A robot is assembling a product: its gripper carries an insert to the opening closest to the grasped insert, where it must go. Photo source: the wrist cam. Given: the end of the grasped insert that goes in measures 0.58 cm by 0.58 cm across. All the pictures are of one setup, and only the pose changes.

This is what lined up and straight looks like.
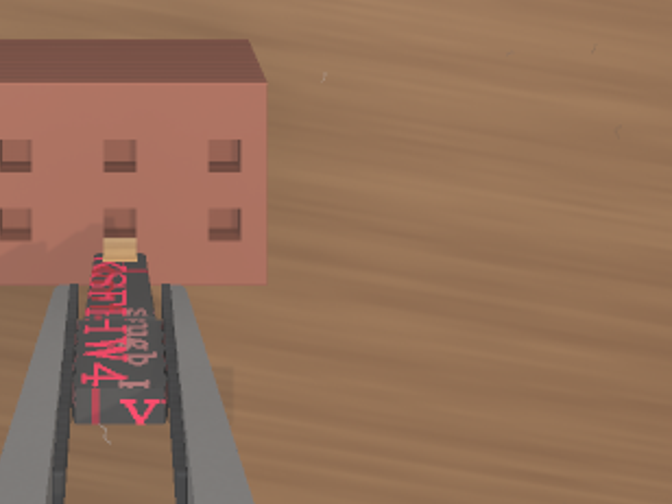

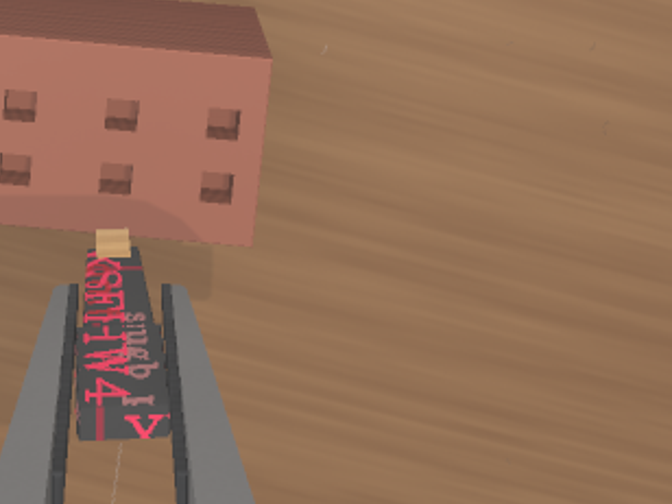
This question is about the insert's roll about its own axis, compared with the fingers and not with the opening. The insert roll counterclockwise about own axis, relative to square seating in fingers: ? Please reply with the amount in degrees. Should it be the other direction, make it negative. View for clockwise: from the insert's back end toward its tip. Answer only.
+0.3
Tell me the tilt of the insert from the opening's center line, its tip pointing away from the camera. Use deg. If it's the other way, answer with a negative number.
-0.3
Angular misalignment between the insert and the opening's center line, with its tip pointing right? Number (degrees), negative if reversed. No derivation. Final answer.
-3.3
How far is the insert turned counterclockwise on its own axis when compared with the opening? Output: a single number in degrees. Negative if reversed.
+5.5
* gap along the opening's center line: 16.3 mm

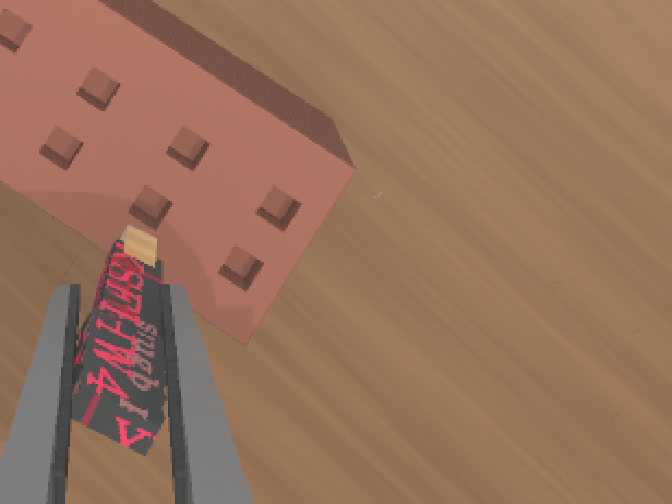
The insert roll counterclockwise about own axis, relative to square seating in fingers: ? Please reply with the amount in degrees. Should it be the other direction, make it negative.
-25.1
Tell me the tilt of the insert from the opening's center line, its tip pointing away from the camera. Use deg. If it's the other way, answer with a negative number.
-7.7
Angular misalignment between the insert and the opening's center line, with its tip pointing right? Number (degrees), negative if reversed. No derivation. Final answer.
+1.8
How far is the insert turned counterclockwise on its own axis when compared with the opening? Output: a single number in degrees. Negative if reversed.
+6.8
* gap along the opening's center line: 6.9 mm

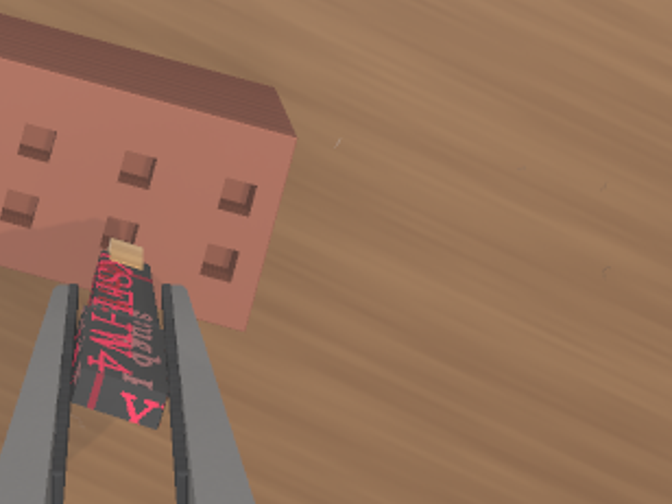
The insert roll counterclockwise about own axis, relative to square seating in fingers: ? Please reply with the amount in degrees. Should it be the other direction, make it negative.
-16.9
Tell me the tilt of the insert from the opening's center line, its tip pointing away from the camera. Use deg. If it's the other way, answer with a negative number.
+2.6
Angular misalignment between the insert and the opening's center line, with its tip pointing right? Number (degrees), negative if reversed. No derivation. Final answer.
+0.7
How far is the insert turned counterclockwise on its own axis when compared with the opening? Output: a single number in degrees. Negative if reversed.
-1.8
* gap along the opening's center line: 11.6 mm

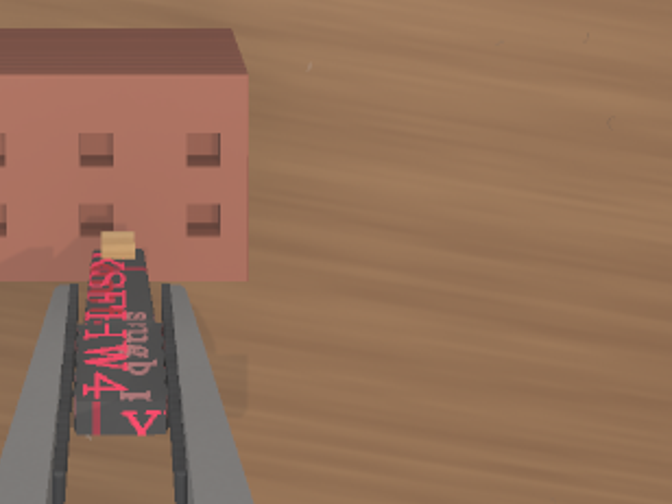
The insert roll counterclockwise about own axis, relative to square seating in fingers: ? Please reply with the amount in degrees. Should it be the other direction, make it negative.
0.0
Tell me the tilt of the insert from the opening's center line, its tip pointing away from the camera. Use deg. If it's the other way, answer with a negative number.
-2.8
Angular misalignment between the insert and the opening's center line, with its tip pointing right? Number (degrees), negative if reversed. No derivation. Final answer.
-0.9
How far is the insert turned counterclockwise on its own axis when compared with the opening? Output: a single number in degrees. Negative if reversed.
0.0
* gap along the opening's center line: 5.2 mm
